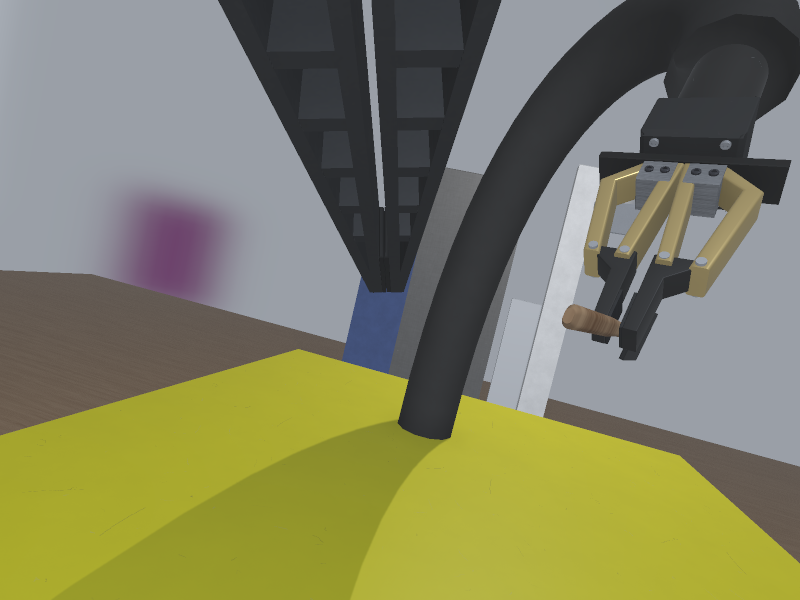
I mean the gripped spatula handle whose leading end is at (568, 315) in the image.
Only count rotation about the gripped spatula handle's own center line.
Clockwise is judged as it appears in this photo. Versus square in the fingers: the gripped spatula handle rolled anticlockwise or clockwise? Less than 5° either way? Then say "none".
clockwise

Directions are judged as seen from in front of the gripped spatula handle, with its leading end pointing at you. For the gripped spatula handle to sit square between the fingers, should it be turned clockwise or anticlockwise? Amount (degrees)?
9° anticlockwise

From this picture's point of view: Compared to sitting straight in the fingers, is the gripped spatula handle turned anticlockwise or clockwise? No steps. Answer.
clockwise
